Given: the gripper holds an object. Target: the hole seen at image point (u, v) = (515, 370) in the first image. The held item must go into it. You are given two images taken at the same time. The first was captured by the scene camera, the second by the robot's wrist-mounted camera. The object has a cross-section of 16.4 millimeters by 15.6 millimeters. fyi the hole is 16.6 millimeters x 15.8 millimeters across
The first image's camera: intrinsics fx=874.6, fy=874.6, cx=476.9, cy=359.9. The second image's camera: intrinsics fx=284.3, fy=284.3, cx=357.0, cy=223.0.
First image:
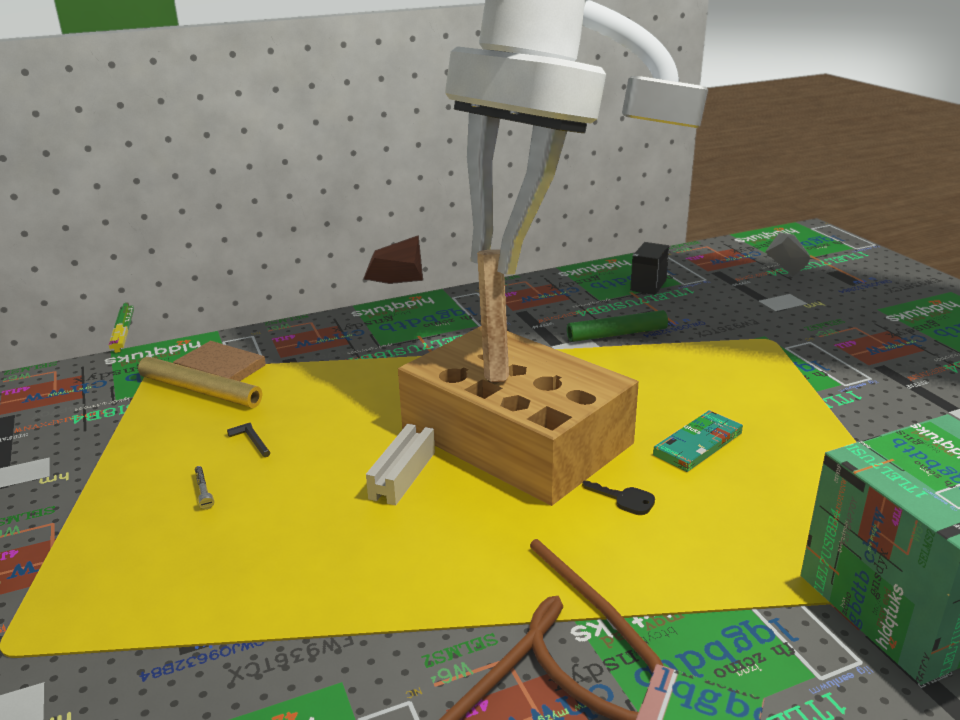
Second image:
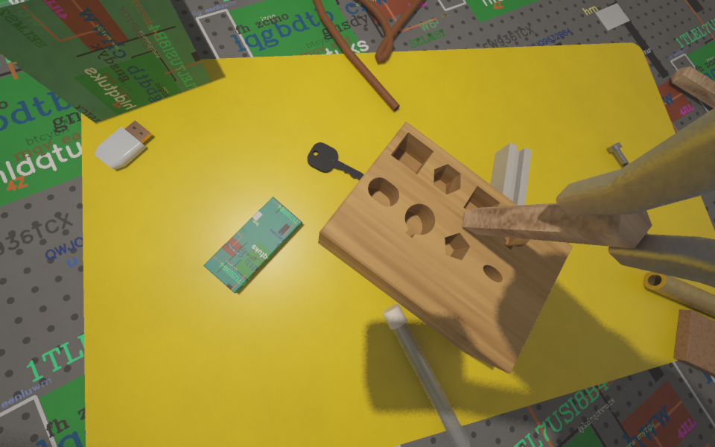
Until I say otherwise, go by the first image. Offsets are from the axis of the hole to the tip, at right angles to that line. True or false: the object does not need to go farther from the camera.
False
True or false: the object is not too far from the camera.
True
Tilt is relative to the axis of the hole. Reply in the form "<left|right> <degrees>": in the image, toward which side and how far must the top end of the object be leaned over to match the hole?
right 2
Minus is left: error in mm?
-12.3 mm
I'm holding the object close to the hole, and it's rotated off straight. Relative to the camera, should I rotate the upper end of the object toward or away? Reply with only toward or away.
toward
